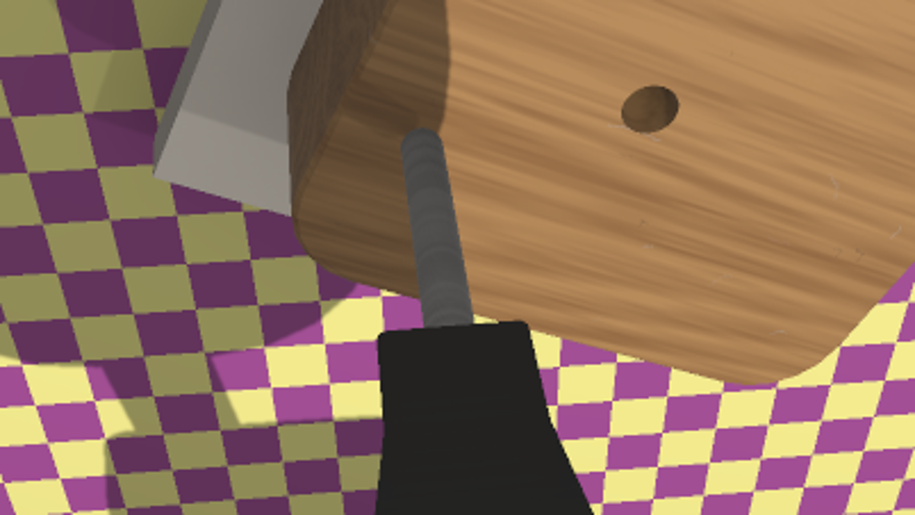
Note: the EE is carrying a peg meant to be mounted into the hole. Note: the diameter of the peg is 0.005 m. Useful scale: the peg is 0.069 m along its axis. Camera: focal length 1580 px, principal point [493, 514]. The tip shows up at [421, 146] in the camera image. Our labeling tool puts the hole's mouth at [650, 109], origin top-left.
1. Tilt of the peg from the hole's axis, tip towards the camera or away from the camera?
Away
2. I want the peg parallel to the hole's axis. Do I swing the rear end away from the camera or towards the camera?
Away
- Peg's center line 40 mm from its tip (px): [447, 315]
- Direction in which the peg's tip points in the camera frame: [-0.10, -0.60, 0.79]
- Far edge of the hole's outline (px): [652, 132]
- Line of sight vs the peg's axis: 24°
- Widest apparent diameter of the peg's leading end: 35 px
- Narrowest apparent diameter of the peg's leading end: 32 px
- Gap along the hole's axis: 2.5 mm
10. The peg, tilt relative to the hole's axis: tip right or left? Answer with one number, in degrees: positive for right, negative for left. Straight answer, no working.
-3
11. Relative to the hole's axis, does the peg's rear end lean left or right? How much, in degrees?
Right, 3°
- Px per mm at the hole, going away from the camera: 6.6
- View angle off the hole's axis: 40°
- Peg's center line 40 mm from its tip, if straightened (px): [451, 398]
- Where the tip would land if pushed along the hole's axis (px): [420, 132]
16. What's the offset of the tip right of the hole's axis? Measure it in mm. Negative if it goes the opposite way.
-27.5
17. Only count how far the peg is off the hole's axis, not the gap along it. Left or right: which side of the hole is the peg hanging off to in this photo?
left
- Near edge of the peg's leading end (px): [417, 130]
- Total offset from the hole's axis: 27.8 mm
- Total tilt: 15°
